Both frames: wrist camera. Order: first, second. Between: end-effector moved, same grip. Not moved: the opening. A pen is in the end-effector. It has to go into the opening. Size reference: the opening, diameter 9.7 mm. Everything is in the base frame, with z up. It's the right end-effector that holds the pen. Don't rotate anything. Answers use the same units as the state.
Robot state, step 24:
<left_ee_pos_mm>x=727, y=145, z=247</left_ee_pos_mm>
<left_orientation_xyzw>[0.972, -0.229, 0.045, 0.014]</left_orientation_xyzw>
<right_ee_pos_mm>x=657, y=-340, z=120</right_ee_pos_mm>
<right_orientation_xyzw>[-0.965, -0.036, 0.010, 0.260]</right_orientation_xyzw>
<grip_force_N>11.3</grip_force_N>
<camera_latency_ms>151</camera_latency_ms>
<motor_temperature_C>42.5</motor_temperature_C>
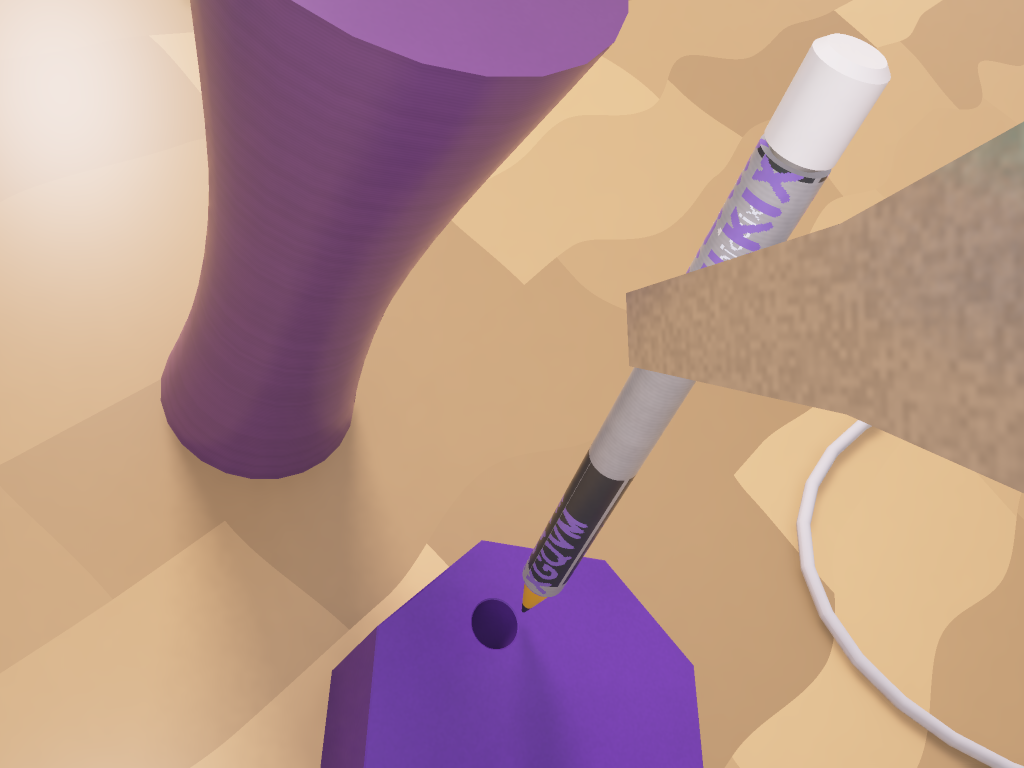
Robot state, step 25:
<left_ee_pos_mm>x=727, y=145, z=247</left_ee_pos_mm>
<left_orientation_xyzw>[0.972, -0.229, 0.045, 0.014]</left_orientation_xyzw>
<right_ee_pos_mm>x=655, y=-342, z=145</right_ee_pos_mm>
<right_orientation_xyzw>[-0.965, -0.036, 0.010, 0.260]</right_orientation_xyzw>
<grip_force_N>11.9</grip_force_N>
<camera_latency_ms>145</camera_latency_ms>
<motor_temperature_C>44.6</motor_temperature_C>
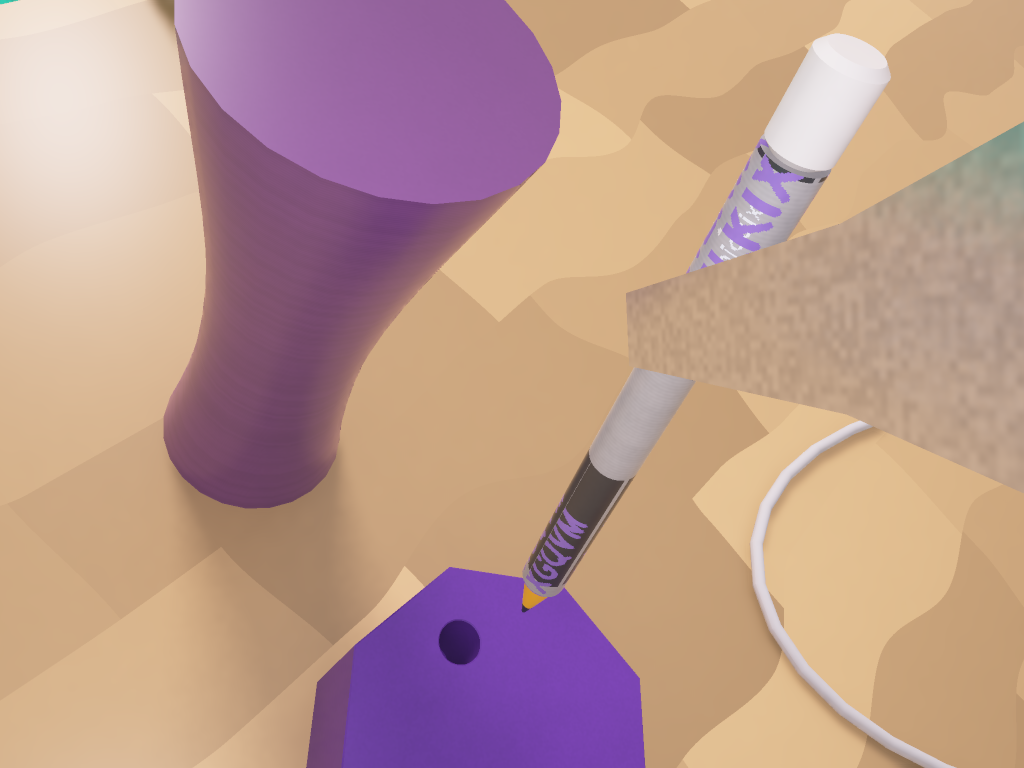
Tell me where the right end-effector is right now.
x=655, y=-342, z=145
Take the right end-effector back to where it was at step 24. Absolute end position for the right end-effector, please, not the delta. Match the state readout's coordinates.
x=657, y=-340, z=120
